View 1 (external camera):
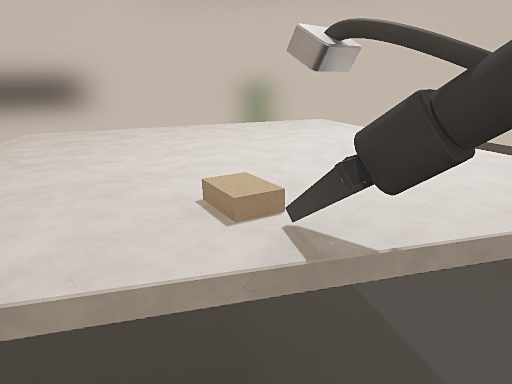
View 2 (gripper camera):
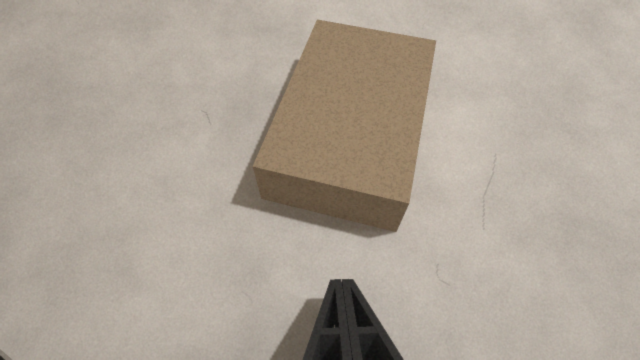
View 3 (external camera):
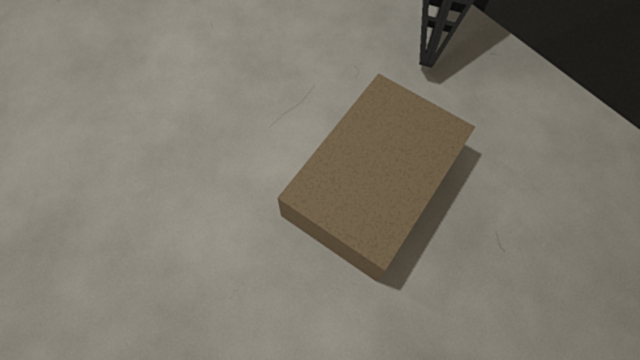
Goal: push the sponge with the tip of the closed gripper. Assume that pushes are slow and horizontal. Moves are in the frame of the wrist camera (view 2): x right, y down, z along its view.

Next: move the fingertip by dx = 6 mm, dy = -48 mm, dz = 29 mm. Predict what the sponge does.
It slides along with almost no turn.

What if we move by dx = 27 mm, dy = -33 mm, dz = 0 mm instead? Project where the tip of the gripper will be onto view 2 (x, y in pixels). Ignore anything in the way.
(412, 211)

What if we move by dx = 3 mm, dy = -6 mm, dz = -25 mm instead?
(354, 304)

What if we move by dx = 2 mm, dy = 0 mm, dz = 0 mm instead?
(345, 297)
